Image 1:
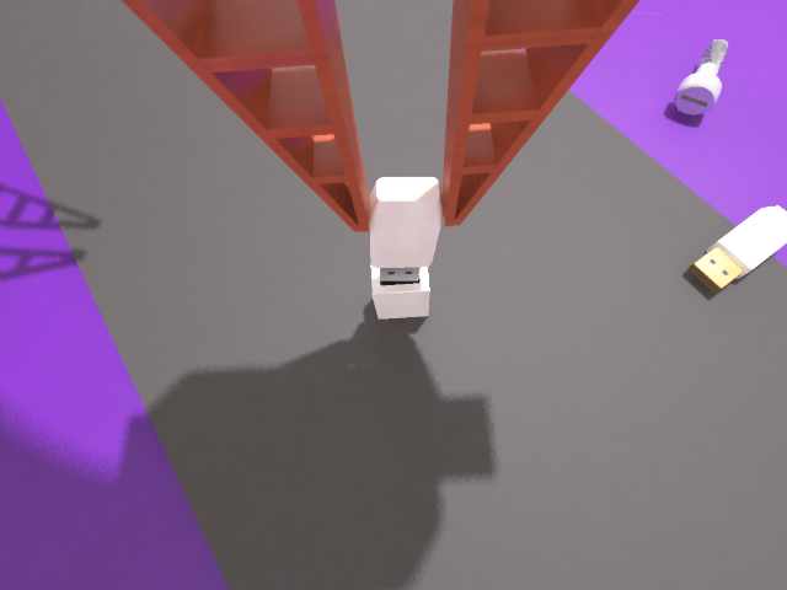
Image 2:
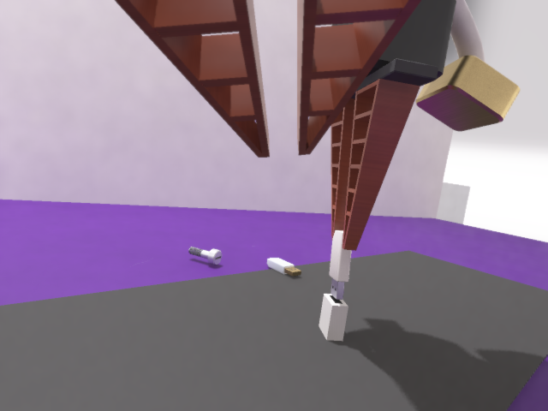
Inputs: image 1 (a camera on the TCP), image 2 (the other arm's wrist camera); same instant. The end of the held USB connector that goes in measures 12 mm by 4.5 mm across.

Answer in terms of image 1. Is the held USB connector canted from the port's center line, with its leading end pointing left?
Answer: yes
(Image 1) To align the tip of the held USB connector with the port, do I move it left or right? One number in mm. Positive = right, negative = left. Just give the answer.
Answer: 0.3
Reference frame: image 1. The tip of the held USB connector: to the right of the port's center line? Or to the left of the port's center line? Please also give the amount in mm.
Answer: 0.3 mm left
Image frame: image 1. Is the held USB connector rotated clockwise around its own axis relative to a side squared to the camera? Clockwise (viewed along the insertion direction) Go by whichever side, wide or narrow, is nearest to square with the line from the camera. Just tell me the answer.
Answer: no
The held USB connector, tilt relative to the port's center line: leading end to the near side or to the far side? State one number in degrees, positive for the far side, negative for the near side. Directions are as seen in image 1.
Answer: -1
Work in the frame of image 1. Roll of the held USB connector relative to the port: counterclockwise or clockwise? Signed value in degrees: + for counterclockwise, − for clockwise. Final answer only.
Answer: -1
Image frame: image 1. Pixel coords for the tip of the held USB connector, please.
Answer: [398, 274]
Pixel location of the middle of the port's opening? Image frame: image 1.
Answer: [399, 276]
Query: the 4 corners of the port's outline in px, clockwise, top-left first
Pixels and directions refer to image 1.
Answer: [379, 270], [419, 268], [420, 283], [380, 285]
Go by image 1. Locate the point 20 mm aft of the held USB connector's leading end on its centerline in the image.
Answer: [402, 241]
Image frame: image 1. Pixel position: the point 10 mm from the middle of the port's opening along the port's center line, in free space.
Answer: [398, 262]
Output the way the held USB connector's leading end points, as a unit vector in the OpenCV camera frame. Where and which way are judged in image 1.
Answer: [-0.04, 0.41, 0.91]
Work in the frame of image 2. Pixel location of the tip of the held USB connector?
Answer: [336, 296]
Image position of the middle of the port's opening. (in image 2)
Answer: [335, 299]
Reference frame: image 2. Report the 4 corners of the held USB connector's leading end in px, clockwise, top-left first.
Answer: [330, 293], [336, 294], [343, 299], [336, 299]
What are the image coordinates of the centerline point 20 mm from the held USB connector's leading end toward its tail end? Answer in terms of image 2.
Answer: [339, 266]
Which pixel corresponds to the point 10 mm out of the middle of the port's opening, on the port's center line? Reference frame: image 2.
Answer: [338, 285]
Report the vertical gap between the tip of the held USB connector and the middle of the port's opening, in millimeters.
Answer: 2.0
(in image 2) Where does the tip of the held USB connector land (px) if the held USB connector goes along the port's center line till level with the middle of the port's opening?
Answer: [336, 299]
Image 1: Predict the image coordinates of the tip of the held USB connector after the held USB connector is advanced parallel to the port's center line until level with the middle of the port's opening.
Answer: [399, 277]
